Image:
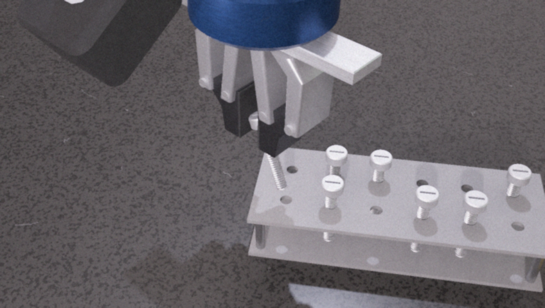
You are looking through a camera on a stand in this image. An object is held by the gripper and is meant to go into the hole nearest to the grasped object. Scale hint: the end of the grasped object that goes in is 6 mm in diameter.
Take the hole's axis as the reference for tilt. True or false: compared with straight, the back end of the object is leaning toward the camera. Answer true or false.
false
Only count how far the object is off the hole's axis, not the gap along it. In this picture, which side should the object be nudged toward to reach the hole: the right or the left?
It should be nudged toward the right.
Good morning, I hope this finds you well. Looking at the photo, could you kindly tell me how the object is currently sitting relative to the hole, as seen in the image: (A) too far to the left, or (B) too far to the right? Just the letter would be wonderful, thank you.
A
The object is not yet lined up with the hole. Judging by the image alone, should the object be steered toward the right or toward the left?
Toward the right
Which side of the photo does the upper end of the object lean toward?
The left.
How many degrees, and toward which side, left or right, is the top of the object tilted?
16 degrees, left
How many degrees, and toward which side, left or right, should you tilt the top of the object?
16 degrees, right
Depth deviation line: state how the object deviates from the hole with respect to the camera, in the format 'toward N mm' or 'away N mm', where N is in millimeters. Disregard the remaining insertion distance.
toward 1.7 mm
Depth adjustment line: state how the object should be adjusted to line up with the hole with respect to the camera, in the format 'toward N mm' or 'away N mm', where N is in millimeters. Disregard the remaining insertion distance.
away 1.7 mm
